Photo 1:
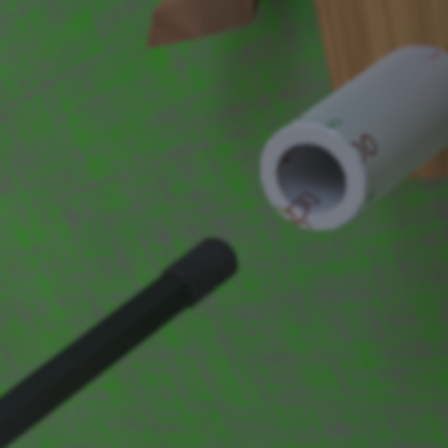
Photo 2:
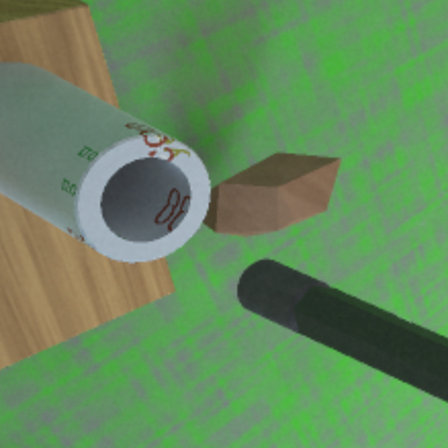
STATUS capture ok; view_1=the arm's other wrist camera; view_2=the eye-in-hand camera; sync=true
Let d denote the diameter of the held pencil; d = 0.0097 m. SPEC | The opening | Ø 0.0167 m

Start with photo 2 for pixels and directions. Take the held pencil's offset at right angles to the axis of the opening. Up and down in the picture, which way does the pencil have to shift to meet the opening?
Up
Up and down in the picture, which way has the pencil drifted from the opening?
Down
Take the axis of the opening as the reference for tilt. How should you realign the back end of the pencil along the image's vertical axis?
Tilt it down
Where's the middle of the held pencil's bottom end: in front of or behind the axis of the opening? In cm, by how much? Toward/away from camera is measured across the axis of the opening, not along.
In front, 0.2 cm
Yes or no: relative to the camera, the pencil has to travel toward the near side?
No
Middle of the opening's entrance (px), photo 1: [310, 179]
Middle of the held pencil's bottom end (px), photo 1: [221, 255]
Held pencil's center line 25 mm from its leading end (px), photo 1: [134, 321]
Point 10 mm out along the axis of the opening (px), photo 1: [281, 200]
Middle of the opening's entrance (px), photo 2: [147, 200]
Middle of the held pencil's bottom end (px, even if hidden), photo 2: [257, 283]
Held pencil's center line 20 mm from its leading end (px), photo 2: [345, 323]
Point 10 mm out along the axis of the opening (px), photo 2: [183, 221]
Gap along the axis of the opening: 3.4 cm
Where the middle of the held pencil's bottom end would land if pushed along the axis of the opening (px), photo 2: [127, 208]
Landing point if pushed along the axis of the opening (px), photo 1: [326, 177]
